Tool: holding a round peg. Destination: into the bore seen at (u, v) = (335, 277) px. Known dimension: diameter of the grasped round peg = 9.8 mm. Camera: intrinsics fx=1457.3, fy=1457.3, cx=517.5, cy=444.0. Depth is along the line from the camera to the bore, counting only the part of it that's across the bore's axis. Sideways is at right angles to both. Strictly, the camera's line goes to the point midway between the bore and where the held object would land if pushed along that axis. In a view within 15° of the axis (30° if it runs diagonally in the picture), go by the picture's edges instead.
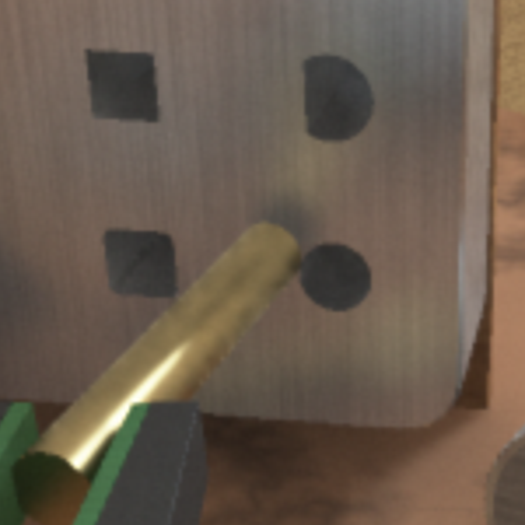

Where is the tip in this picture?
x=269, y=254
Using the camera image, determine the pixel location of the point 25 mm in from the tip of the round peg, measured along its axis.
x=205, y=323
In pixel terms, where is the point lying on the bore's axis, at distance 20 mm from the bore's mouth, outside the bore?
x=306, y=333
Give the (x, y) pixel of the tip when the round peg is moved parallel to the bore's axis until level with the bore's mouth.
x=278, y=239
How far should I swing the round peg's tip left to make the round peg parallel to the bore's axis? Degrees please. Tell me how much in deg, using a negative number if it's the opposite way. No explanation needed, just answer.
5.3
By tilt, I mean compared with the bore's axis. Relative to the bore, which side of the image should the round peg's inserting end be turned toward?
Left
